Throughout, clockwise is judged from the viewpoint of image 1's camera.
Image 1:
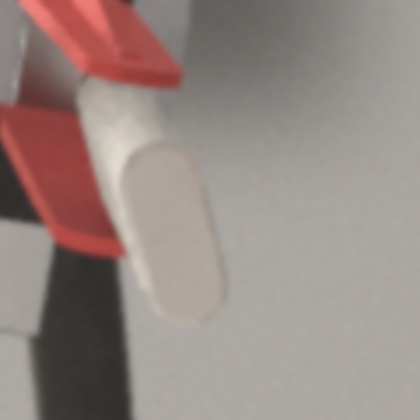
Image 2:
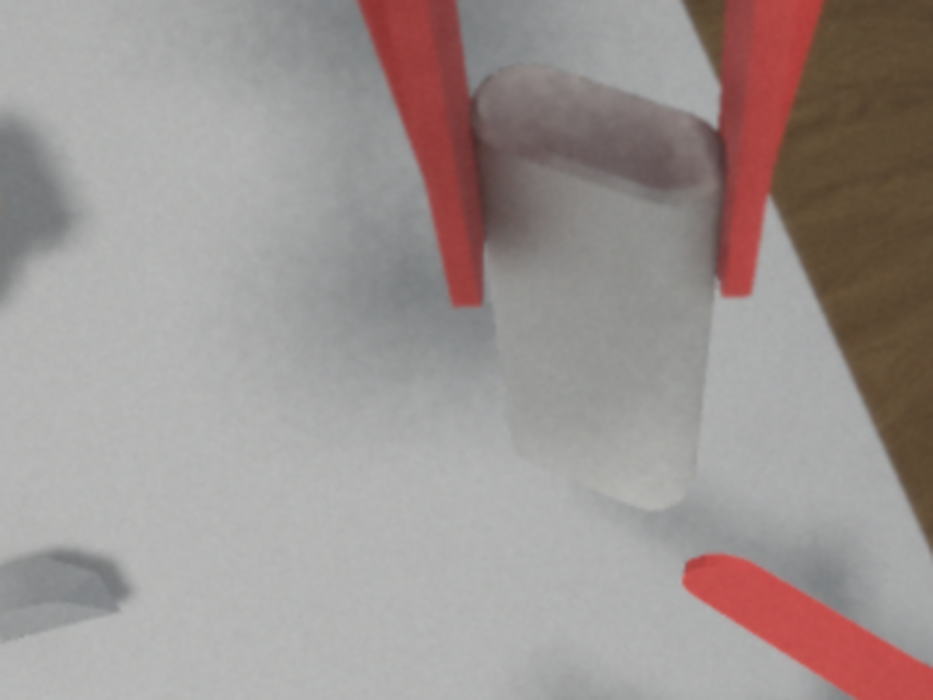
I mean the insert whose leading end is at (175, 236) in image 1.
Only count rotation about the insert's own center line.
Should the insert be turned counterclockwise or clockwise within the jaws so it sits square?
clockwise
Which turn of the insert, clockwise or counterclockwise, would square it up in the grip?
clockwise
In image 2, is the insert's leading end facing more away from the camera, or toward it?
away
